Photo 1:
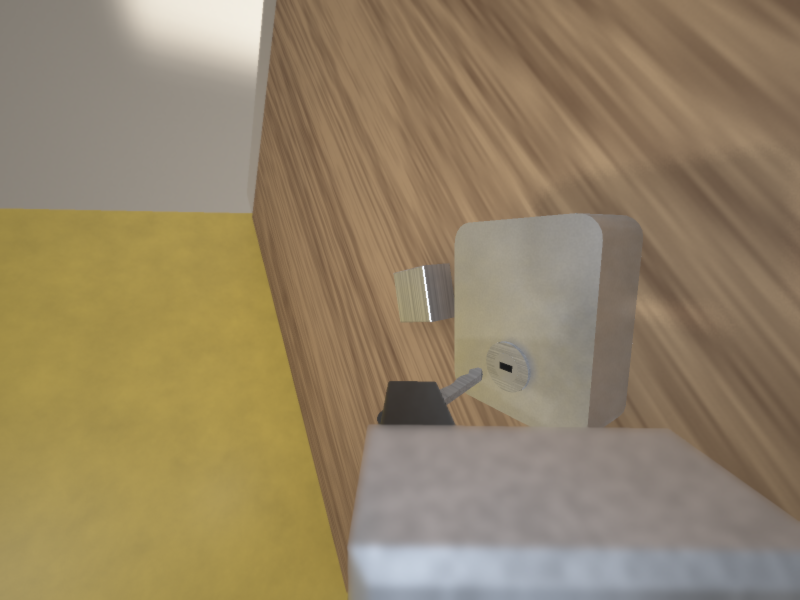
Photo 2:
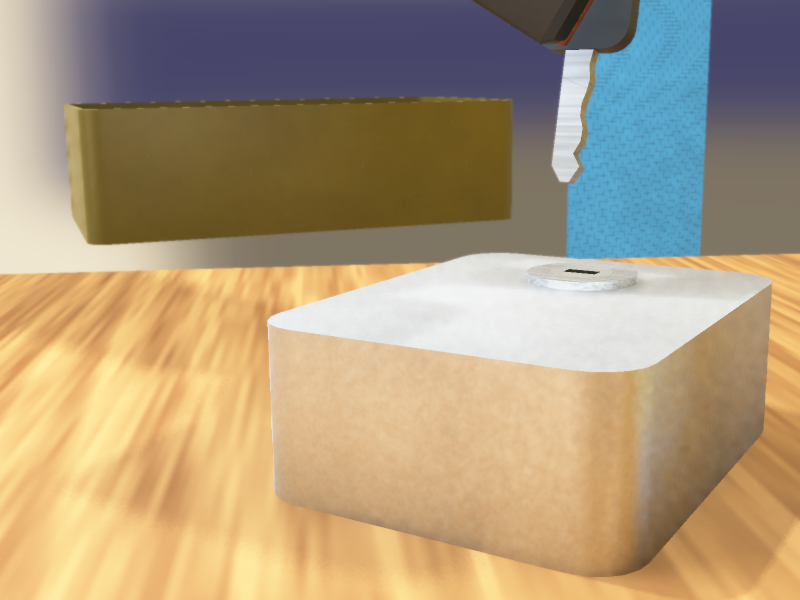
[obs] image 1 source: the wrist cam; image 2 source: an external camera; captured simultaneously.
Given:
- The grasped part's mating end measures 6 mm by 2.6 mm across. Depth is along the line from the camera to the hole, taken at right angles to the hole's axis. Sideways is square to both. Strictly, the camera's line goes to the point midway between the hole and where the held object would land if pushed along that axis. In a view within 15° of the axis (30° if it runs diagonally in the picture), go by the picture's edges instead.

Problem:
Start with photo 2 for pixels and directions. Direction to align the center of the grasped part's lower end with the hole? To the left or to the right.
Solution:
Right
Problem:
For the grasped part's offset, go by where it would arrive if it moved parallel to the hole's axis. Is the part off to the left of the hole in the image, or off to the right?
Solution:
It's off to the left.
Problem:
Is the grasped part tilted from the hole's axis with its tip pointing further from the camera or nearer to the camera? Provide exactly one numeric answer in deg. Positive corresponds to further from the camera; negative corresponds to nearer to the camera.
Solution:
-13
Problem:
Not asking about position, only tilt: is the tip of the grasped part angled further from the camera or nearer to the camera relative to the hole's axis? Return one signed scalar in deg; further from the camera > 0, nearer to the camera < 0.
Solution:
-13
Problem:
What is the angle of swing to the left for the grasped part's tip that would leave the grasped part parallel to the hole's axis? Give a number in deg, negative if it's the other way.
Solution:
-6
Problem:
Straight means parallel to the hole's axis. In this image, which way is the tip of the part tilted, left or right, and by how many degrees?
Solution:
Left, 6 degrees
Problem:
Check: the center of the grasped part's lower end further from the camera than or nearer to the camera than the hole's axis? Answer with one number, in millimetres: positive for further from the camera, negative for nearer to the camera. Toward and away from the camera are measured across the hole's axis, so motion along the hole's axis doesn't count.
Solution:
-2.5
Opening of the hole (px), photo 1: (505,367)
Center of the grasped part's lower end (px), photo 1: (480,371)
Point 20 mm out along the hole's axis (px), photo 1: (472,379)
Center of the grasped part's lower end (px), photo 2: (567,182)
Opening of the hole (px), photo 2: (581,271)
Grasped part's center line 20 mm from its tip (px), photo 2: (579,78)
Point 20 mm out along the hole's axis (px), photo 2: (584,168)
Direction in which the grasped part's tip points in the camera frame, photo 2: [-0.12, 0.99, 0.00]
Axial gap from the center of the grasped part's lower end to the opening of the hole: 17.6 mm
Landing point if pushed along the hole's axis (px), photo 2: (565,273)
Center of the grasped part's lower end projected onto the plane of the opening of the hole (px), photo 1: (509,360)
